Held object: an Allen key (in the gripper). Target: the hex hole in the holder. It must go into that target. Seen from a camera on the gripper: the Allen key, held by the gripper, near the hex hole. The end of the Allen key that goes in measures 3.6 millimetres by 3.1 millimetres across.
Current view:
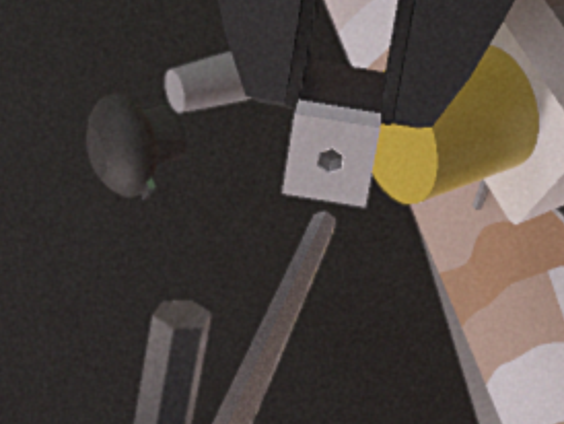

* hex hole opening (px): [330, 161]
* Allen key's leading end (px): [324, 222]
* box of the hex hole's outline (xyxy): [318, 149, 342, 172]
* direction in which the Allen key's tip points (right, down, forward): [0.09, -0.20, 0.98]
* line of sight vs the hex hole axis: 27°
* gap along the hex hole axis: 16.3 mm
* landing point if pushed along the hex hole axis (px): [333, 168]
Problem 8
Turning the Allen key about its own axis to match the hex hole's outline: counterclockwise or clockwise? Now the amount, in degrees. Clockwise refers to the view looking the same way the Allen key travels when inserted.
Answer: counterclockwise, 1°
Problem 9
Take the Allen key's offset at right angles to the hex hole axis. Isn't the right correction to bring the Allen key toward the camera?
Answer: Yes
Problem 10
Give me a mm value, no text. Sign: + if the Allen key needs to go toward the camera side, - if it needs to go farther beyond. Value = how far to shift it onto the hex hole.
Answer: 1.2
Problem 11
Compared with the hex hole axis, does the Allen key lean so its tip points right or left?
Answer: right
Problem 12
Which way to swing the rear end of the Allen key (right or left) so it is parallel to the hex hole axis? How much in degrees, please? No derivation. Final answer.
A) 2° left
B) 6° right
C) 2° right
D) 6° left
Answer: B
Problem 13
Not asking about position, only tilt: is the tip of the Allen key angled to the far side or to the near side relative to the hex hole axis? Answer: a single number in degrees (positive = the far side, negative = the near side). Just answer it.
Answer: 6
